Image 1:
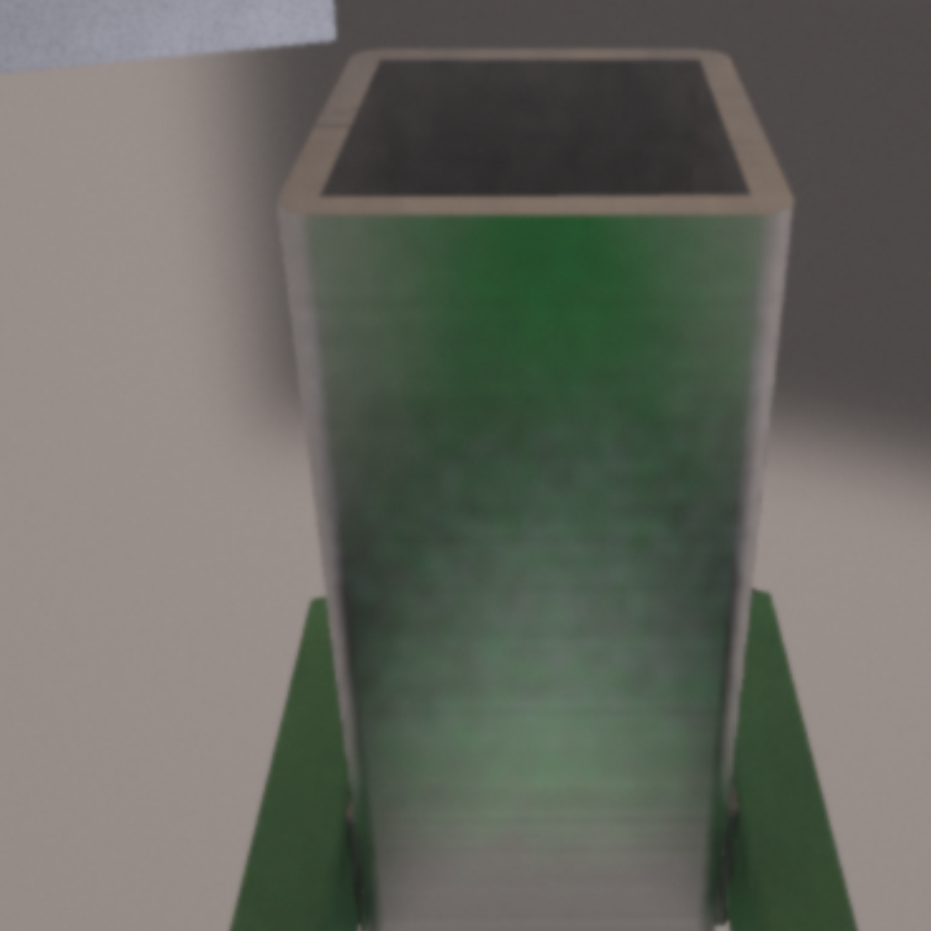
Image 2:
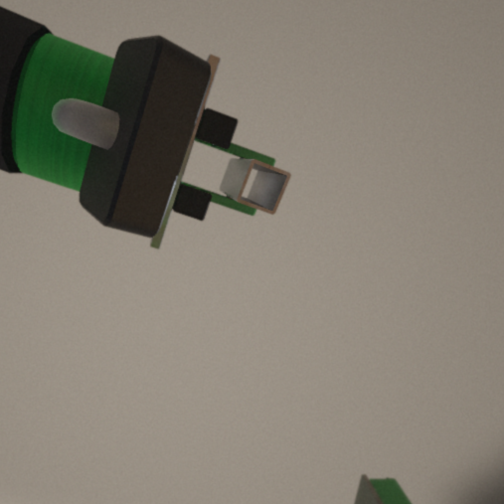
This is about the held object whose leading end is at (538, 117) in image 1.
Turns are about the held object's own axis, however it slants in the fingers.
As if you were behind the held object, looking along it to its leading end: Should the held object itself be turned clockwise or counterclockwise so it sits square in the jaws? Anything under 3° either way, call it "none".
none
